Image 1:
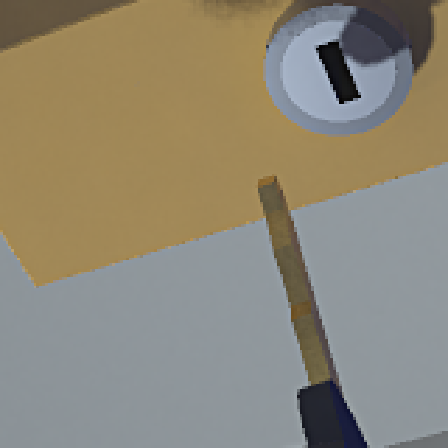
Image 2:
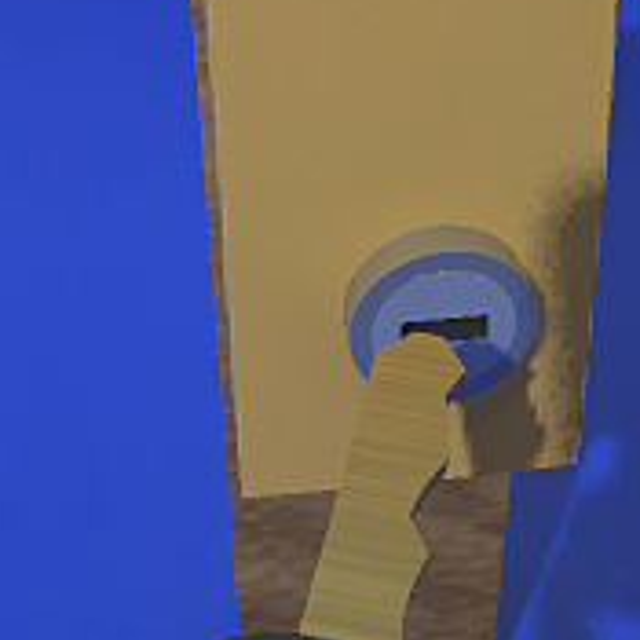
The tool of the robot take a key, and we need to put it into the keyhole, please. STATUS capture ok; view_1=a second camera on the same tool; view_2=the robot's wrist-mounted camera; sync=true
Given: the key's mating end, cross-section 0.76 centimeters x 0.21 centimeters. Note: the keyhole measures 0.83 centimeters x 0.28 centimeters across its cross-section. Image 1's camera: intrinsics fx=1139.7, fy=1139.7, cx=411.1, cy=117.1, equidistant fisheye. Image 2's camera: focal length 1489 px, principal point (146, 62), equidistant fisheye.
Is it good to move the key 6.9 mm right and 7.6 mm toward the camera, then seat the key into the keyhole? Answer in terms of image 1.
No. Tilt the key's rear end 15.5° left and 13.5° toward the camera, pivoting on its tip. Roll it 4.9° counterclockwise, as seen from its rear end. Then make that move, and push it straight in.
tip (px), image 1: (269, 183)
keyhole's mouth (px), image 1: (338, 72)
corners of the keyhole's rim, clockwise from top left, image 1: (314, 46), (336, 39), (361, 97), (339, 104)
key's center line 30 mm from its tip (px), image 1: (332, 410)
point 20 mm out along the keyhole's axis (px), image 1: (335, 163)
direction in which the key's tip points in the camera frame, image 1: [-0.28, -0.69, 0.67]
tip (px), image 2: (427, 342)
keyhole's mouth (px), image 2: (444, 330)
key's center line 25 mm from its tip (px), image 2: (365, 597)
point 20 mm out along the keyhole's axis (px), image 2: (484, 478)
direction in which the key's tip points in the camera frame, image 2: [0.30, -0.58, 0.76]
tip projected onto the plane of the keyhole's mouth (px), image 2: (403, 249)
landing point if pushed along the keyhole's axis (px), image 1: (276, 122)
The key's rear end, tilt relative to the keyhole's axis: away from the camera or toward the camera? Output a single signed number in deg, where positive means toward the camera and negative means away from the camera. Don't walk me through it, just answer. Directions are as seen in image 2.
-4.2
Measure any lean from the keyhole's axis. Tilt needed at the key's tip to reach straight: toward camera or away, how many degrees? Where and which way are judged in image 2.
Away, 4.2°
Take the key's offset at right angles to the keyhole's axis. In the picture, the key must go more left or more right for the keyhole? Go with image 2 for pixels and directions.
More right
